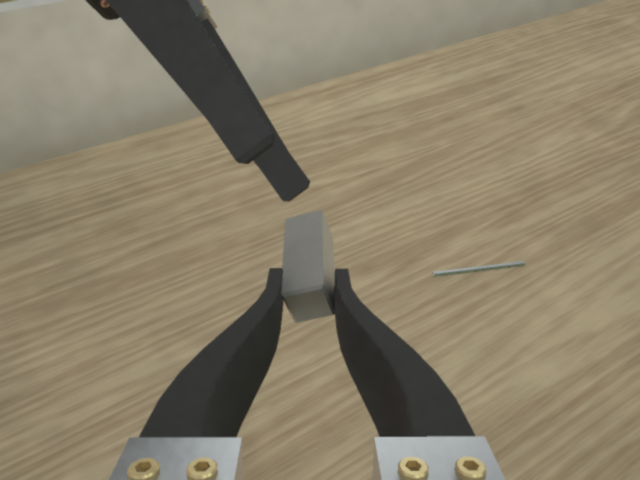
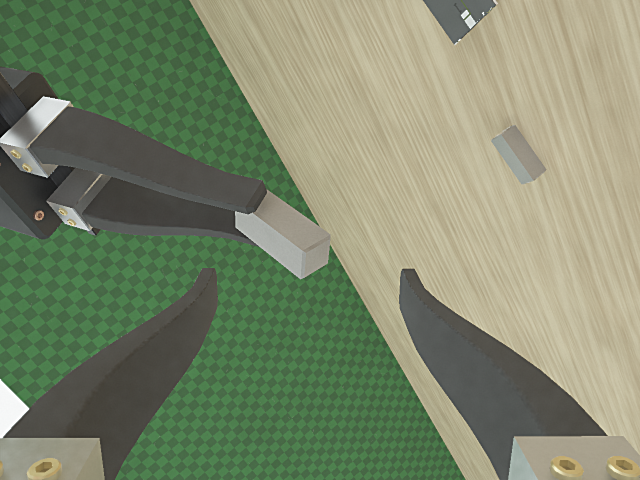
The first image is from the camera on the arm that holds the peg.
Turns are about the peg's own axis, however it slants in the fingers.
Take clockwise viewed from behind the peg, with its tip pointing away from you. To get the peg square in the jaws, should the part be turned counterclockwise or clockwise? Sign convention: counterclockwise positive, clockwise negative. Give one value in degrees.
-18.0

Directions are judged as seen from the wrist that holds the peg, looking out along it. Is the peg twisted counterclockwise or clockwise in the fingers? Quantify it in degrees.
Counterclockwise, 18.0°

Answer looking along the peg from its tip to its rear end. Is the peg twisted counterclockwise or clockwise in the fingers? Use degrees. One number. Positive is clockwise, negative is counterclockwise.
18.0

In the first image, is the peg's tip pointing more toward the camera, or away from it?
Away
